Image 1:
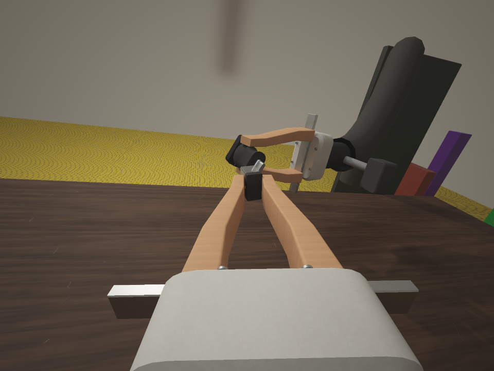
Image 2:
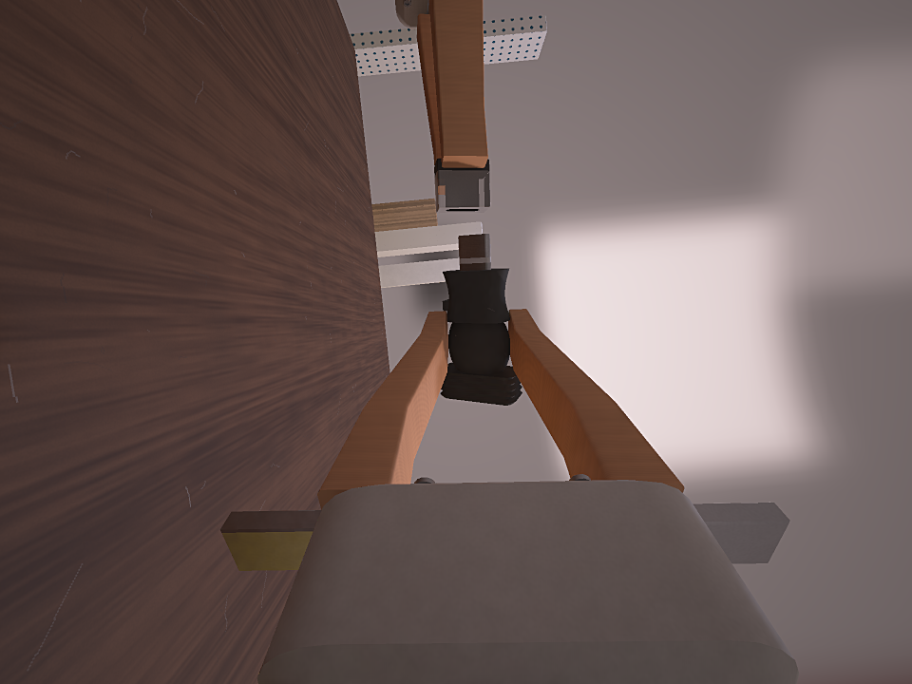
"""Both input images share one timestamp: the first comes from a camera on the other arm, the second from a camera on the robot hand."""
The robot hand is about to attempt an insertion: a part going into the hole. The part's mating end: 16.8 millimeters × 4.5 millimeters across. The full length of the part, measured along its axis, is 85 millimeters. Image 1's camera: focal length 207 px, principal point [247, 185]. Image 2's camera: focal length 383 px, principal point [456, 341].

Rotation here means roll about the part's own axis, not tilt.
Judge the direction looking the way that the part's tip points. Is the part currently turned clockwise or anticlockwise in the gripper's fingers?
Anticlockwise
